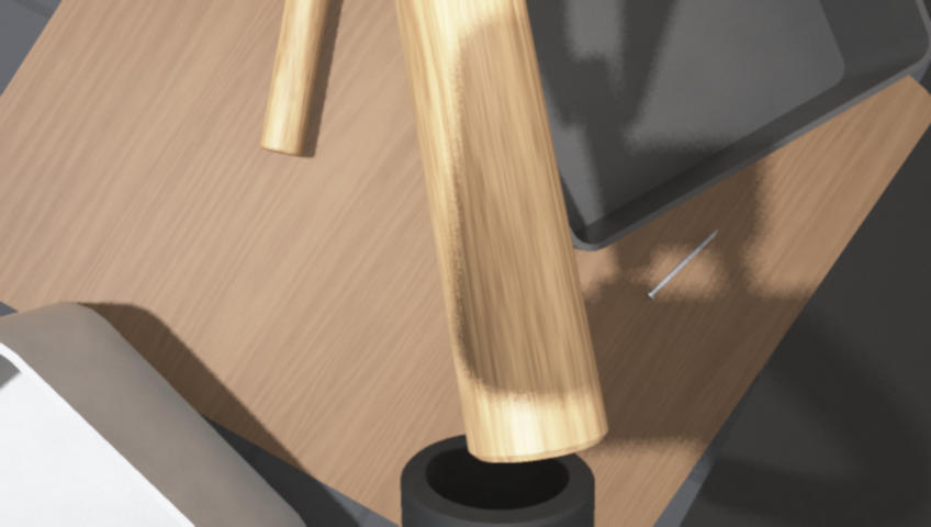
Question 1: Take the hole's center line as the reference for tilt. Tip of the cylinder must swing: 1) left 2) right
1
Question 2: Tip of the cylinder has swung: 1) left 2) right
2
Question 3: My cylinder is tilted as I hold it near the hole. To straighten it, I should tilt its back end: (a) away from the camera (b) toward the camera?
b
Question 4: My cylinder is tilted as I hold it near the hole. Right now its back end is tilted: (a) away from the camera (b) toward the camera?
a
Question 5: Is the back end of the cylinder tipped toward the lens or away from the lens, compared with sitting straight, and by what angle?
Away from the lens, 15°
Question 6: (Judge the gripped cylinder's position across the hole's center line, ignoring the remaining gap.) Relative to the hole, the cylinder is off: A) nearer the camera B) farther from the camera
B
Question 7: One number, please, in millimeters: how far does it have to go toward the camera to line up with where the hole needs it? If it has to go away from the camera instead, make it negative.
+1 mm
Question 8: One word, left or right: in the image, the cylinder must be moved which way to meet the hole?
left
